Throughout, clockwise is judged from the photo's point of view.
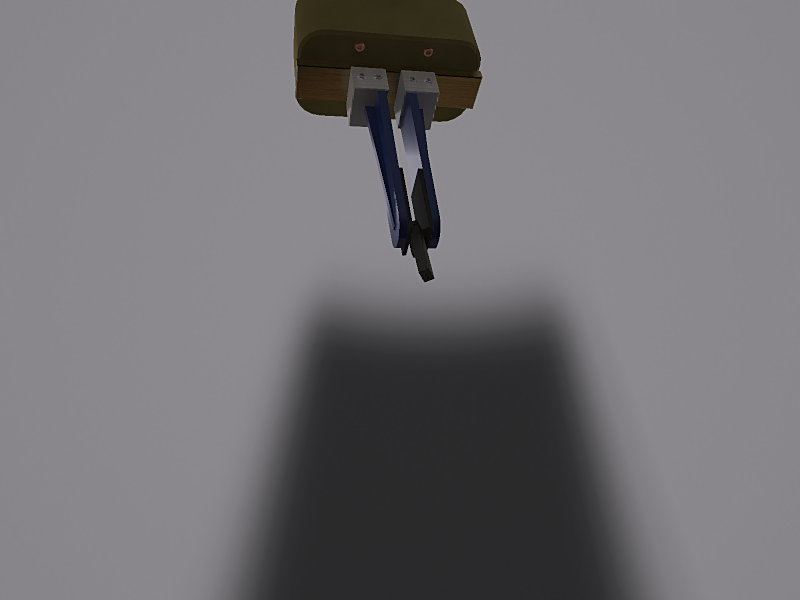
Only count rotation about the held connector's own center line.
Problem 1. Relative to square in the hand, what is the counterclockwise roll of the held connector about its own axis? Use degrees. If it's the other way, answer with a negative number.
31.1
